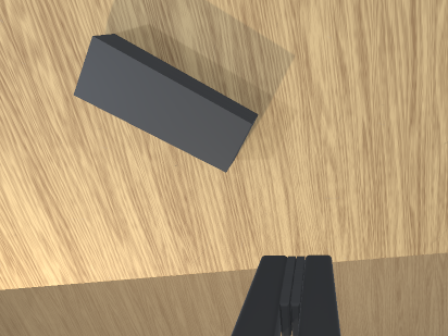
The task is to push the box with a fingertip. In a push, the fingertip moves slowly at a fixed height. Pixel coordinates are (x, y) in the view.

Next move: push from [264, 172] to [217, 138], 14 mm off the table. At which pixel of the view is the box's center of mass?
[172, 105]

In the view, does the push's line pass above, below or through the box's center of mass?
Through it

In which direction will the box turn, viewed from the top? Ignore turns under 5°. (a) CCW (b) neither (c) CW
b
